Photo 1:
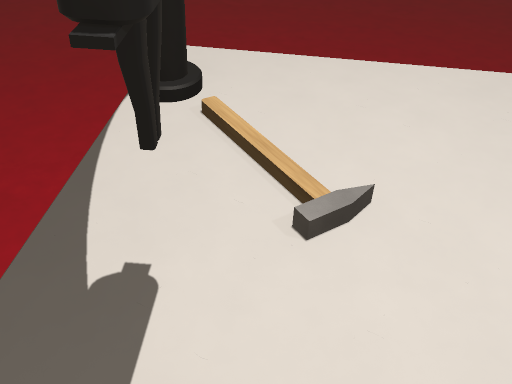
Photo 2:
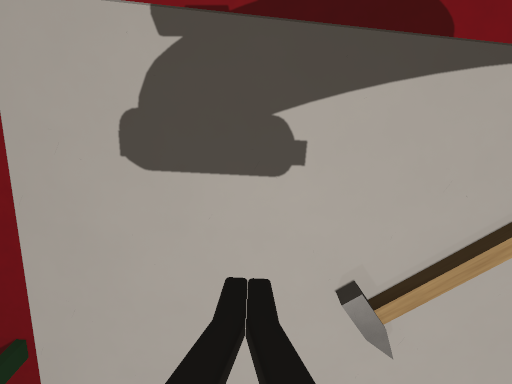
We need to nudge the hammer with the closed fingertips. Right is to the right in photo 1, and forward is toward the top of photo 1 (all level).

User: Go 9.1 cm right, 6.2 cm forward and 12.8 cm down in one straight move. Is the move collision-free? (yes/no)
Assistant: yes
